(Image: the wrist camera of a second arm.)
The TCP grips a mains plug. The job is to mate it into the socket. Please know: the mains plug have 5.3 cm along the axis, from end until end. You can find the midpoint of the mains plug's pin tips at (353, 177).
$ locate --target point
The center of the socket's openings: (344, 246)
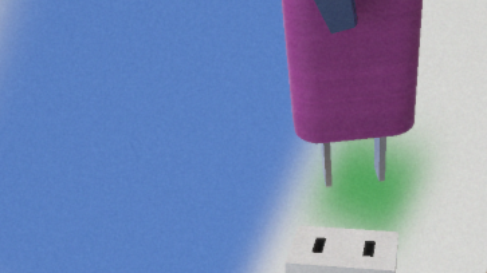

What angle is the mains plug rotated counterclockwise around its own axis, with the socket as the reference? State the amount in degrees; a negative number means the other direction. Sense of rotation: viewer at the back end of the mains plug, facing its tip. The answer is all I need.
15.4

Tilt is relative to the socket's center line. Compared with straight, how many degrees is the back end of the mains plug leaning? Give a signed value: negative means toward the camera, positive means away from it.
-10.8°

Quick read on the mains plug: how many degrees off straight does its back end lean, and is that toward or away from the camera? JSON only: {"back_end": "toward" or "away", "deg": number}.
{"back_end": "toward", "deg": 10.8}

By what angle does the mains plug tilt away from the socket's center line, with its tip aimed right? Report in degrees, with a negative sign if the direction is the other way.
1.6

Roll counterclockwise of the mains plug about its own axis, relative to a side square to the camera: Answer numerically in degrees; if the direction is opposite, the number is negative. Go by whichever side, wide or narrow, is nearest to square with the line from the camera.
8.7

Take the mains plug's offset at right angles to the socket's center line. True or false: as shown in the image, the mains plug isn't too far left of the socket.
True

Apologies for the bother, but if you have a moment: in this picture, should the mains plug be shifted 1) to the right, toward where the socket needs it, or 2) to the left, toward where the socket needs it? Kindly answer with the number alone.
2

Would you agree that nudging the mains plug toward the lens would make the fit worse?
No

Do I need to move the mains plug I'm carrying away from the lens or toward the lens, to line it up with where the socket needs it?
I need to move it toward the lens.
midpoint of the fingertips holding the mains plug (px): (352, 11)
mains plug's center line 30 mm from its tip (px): (351, 56)
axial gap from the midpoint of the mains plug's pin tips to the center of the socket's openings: 17.0 mm
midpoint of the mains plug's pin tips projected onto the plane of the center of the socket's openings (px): (352, 238)
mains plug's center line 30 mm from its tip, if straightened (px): (355, 47)
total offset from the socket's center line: 4.8 mm
